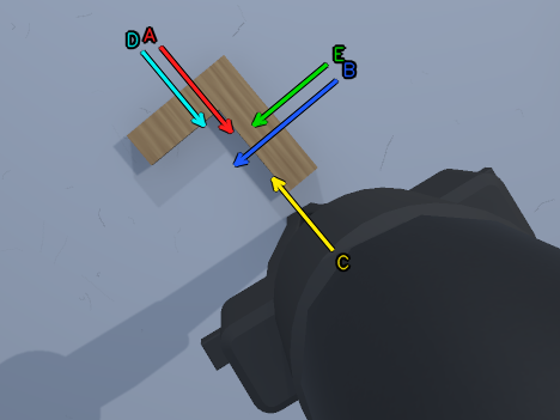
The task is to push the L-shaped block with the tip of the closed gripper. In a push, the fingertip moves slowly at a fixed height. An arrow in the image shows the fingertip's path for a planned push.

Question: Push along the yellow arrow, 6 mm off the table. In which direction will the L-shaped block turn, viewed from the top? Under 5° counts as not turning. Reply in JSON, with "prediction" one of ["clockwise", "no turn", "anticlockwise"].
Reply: {"prediction": "no turn"}
